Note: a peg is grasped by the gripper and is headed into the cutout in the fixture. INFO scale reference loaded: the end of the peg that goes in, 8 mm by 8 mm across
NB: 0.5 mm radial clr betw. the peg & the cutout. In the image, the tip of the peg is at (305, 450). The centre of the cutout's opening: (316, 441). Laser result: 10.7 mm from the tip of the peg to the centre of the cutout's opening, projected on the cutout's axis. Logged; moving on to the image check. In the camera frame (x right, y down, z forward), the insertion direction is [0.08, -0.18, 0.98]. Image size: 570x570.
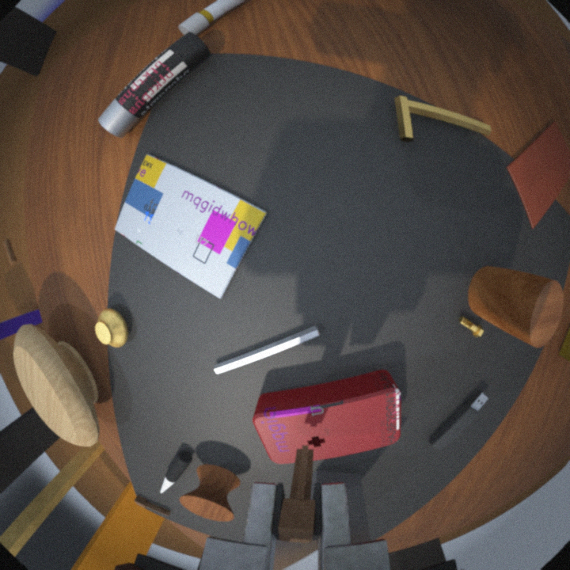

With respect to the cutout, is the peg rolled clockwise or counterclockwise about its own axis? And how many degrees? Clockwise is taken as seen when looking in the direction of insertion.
13° clockwise
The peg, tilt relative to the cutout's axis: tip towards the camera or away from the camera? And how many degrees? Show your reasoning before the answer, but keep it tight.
If it were straight, the peg would be seen about 51° from end-on
It's seen about 44° from end-on
Its rear end leans 51 - 44 = 7° towards the camera, so its tip points away from the camera
Answer: 7° away
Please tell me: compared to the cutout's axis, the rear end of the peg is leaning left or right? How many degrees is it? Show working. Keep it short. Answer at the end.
Tip at (305, 450)
30 mm back along its center line: (300, 498)
If it were straight, that would be at (303, 502)
The difference has a component of 3.3 px left
At about 2.61 px/mm, that's 3.3 / 2.61 = 1.3 mm
Its rear end leans asin(1.3 / 30) = 2° that way, so its tip points right
Answer: 2° left
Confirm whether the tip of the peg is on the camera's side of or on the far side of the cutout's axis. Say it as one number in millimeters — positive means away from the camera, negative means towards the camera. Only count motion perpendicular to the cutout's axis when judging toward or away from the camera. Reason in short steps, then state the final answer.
Tip at (305, 450), cutout at (316, 441)
Gap along the axis ≈ 10.7 mm
Pushed straight in, it lands at (305, 435)
Its miss has a component of 6.7 px towards the camera
Scale that way ≈ 1.21 px/mm
Offset = 6.7 / 1.21 = 5.5 mm
Answer: -5.5
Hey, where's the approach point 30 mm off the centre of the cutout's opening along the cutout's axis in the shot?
(317, 488)
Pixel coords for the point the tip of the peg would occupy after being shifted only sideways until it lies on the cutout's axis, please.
(316, 456)
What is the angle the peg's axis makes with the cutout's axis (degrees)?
7
